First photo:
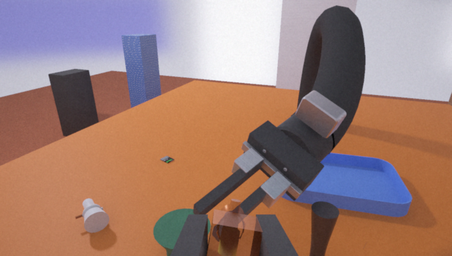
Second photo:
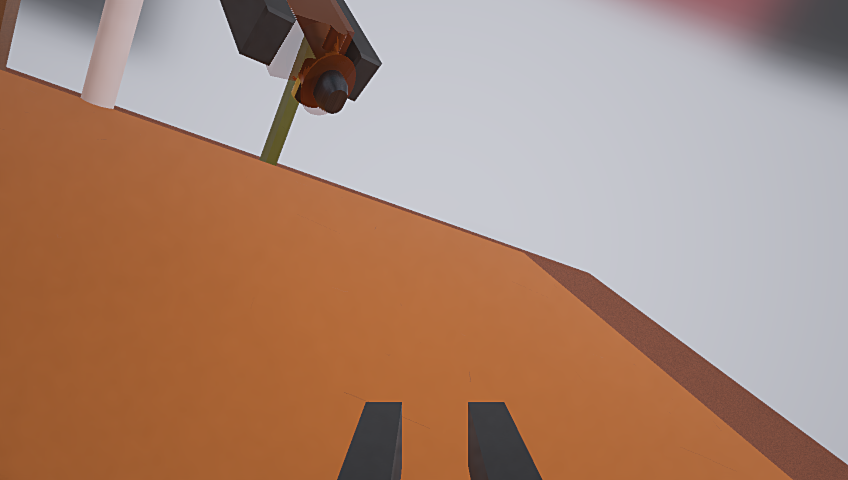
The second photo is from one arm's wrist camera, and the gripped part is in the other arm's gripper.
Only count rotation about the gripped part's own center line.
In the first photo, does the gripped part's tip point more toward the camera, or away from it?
away

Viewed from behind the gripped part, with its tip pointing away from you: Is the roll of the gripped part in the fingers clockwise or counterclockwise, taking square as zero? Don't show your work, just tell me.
clockwise
